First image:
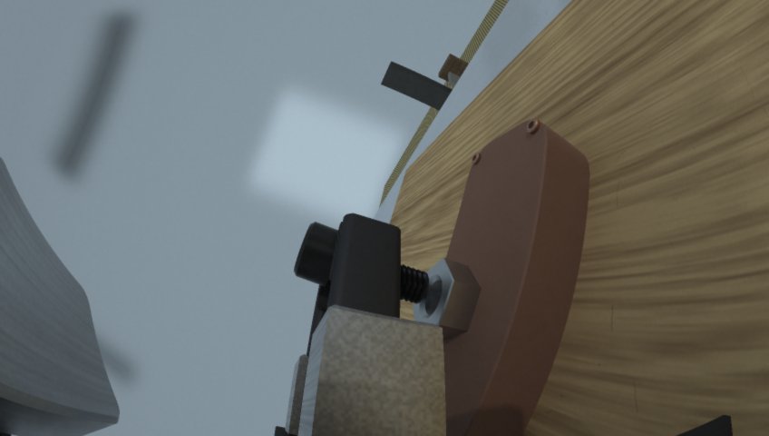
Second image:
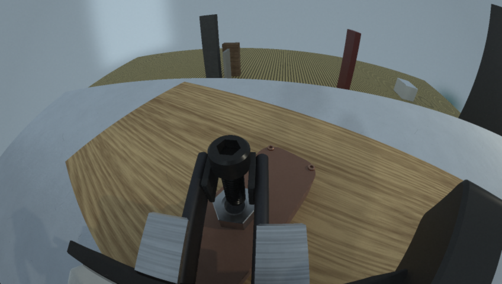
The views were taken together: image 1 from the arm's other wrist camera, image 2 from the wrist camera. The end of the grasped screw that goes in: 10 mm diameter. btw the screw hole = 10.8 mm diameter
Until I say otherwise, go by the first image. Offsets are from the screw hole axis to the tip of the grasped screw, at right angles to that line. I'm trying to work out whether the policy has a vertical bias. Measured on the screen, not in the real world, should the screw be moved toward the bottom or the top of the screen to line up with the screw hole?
Bottom
